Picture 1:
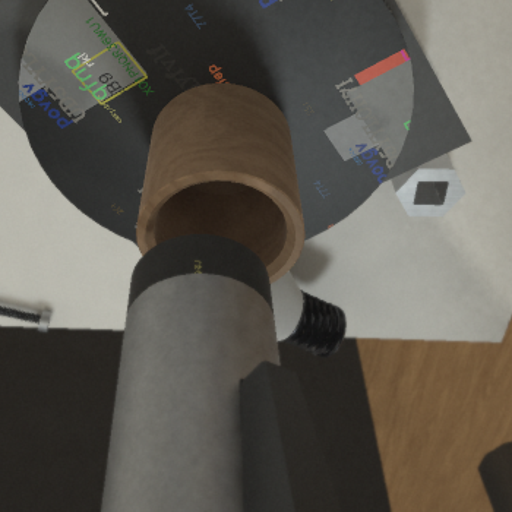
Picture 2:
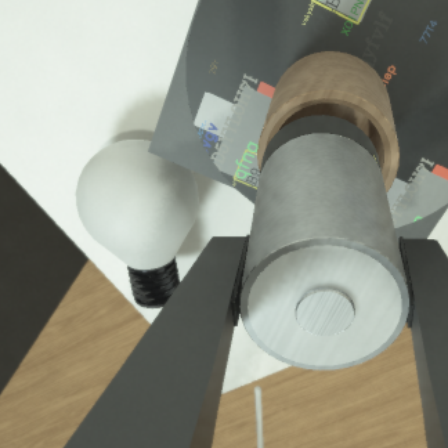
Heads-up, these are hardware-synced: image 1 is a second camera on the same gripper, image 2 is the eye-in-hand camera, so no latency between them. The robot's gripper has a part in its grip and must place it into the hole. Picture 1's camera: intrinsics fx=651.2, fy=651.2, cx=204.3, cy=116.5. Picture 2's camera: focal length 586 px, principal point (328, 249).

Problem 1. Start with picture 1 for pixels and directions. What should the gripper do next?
Tilt the part's back end 2 degrees away from the viewer, pivoting on its tip. Shift the part 5 mm to the right. Then push it straight in.
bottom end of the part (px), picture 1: (200, 286)
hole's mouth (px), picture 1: (220, 238)
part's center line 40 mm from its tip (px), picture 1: (199, 445)
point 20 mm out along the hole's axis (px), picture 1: (219, 298)
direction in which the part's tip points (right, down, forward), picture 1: [0.00, -0.51, 0.86]
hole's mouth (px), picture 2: (328, 160)
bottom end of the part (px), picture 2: (320, 171)
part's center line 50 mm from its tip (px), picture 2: (323, 276)
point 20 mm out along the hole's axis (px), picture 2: (326, 190)
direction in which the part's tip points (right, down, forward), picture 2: [-0.03, -0.55, 0.83]
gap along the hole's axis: 17 mm
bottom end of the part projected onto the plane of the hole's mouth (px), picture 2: (322, 147)
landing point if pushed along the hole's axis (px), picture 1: (202, 236)

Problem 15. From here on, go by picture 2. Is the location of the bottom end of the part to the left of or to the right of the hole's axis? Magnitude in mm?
left, 2 mm
